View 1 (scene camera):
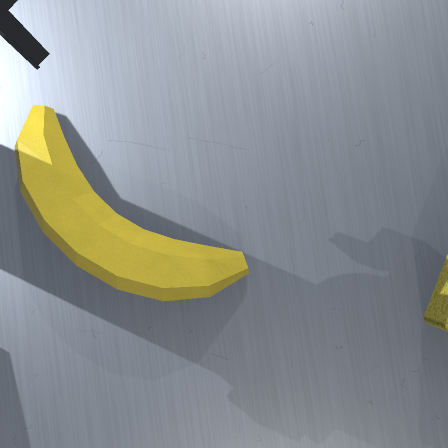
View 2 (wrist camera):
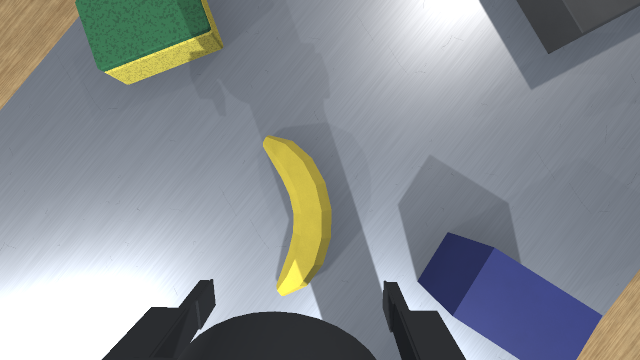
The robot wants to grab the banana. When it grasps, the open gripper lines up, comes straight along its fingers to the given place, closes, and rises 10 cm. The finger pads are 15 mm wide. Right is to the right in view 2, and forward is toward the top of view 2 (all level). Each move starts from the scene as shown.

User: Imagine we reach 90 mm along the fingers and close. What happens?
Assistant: The fingers miss it, and close on air.

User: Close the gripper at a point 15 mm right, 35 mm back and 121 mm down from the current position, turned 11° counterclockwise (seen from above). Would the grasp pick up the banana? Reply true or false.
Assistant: false
